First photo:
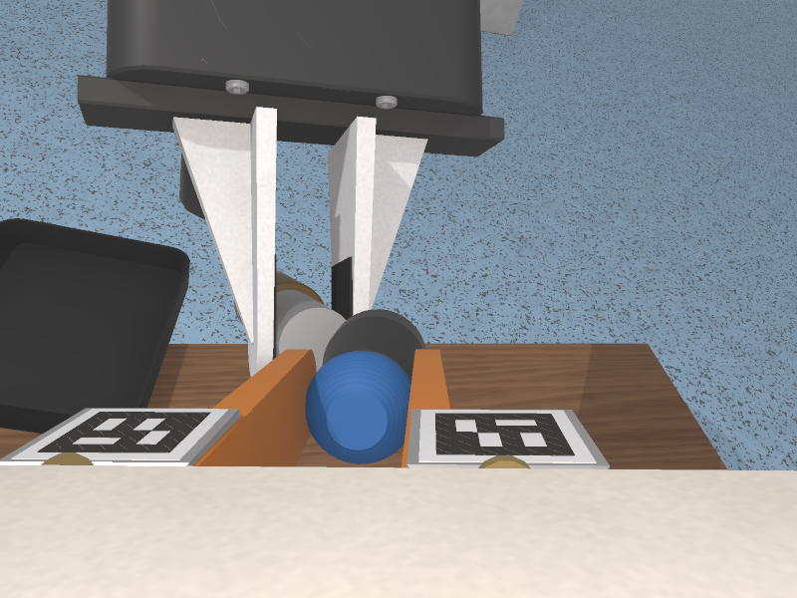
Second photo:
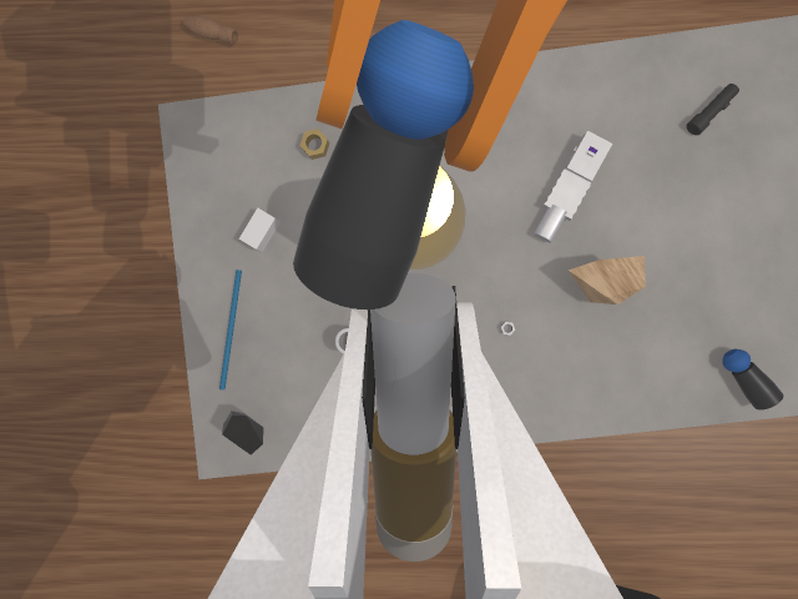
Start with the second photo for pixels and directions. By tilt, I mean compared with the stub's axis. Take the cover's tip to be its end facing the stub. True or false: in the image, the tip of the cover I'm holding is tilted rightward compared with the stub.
False
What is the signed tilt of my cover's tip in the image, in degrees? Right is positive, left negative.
-21°
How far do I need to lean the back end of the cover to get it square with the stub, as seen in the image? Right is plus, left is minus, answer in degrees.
-21°
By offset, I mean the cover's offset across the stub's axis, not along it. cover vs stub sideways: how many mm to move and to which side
12.4 mm, right
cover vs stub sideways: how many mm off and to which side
12.4 mm, left
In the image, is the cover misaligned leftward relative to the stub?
Yes
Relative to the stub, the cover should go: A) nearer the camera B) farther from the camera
A
